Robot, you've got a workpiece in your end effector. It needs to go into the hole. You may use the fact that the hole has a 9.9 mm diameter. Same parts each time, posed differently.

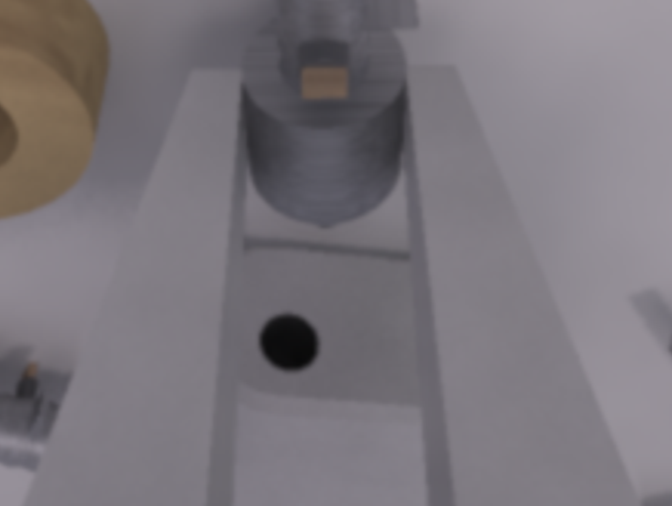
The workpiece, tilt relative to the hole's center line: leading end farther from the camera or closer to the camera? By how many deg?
4° farther

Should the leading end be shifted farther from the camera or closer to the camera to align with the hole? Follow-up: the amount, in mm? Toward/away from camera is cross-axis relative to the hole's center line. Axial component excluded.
4 mm closer

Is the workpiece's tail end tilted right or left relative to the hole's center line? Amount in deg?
12° left
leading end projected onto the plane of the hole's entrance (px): [289, 320]

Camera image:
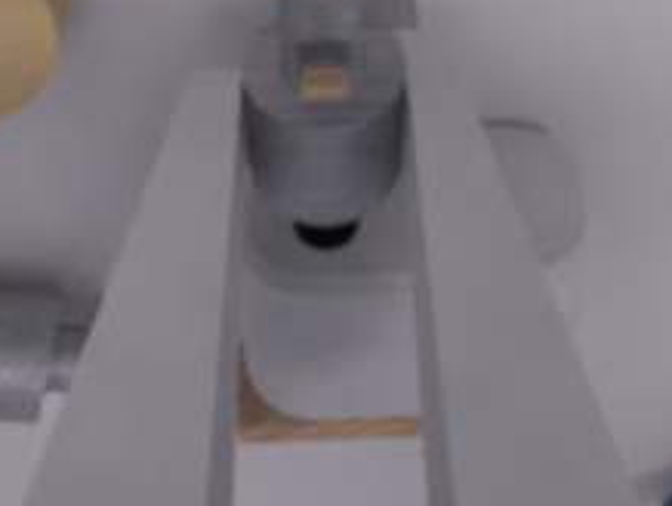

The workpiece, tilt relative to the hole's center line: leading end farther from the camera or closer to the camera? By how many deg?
0°

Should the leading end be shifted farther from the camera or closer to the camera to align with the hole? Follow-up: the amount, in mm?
0 mm

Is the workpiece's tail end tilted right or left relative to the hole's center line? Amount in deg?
0°
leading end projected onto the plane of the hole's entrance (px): [326, 221]

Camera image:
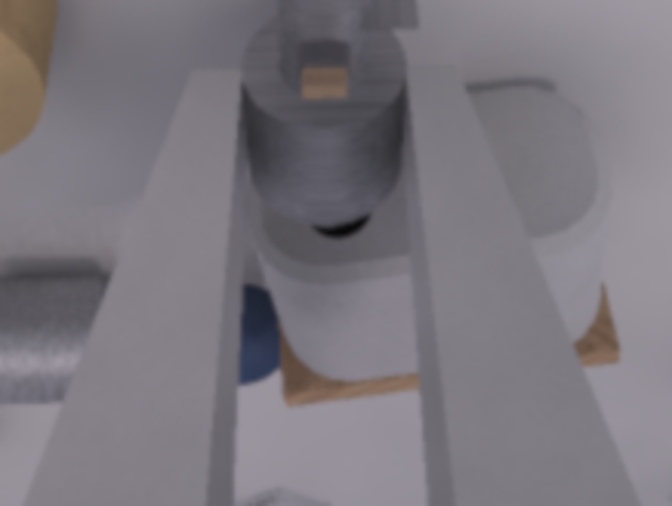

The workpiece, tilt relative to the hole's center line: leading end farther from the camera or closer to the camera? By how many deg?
6° closer

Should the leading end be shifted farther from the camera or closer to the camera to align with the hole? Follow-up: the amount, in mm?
2 mm farther

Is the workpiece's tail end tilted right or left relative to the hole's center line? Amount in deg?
8° right
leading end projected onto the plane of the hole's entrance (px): [328, 221]

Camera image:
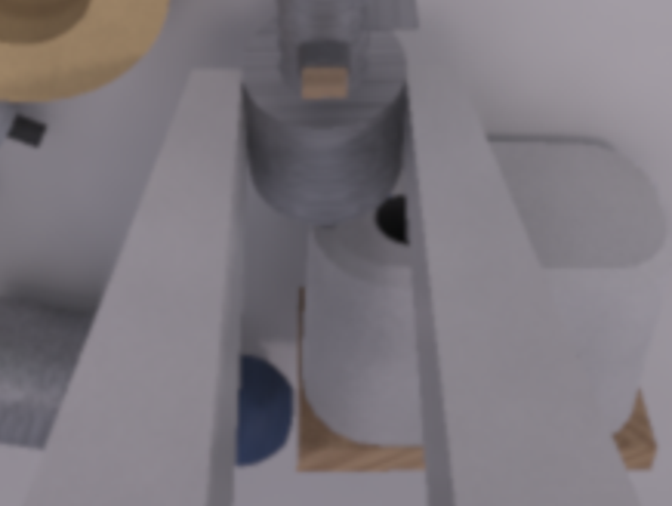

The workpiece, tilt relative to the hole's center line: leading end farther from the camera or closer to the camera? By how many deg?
8° farther

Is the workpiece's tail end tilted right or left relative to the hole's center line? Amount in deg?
2° left
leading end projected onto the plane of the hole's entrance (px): [326, 215]

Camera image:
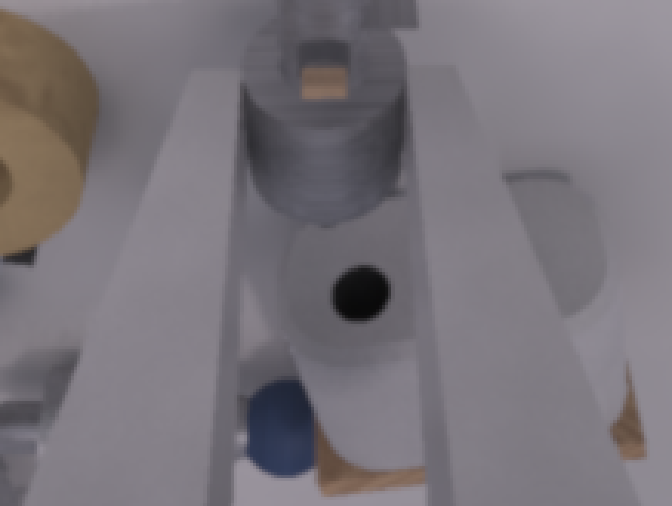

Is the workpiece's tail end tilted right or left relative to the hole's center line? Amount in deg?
10° right
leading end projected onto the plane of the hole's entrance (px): [352, 294]

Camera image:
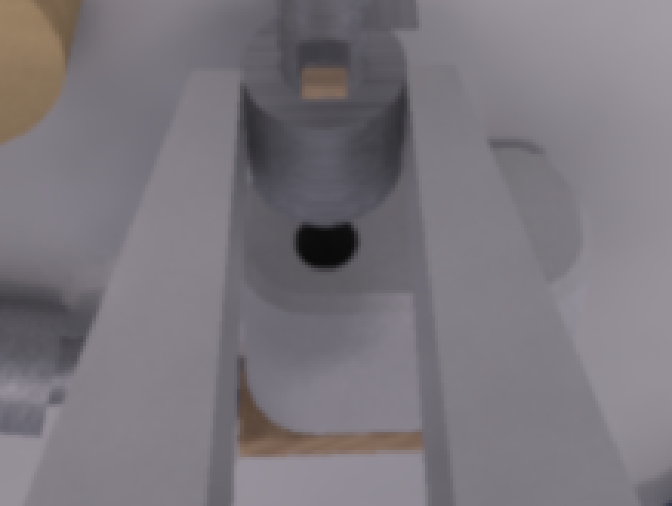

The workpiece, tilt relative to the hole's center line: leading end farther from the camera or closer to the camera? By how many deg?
0°

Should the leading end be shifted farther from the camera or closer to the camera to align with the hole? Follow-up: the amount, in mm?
0 mm

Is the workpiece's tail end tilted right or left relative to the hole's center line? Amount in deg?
0°
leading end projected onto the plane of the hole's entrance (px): [326, 243]

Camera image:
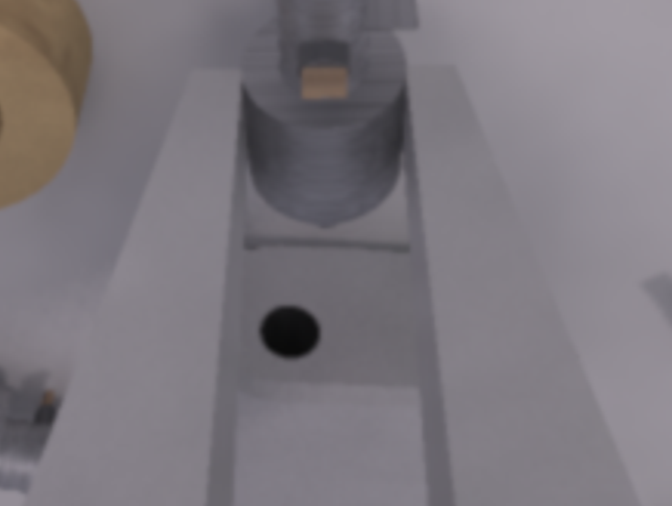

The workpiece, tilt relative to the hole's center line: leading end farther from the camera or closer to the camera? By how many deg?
7° farther

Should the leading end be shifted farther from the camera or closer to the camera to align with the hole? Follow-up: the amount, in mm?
0 mm

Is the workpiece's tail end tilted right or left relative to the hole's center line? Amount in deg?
7° left
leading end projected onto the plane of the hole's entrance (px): [305, 331]
